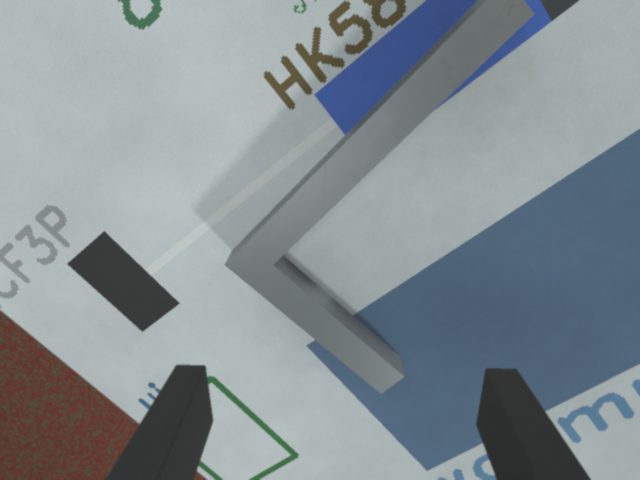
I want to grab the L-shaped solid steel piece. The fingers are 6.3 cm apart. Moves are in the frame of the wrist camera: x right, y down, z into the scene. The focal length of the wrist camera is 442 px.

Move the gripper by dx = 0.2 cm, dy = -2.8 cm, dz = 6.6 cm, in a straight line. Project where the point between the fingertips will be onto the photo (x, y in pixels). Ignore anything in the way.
(340, 262)

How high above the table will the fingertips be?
2.3 cm

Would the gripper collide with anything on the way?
No

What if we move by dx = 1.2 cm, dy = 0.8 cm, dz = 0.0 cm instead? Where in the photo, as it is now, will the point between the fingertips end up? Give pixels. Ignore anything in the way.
(393, 430)

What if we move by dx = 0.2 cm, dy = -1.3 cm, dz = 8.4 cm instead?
(338, 295)

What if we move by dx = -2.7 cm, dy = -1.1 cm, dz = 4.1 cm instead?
(253, 317)
